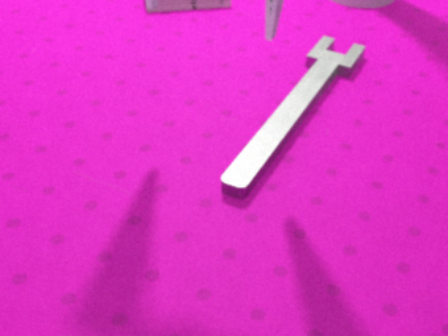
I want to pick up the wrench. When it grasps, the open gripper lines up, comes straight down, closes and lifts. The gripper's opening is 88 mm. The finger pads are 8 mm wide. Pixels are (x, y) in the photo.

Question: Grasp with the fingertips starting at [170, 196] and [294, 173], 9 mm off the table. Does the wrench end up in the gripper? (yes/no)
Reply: no
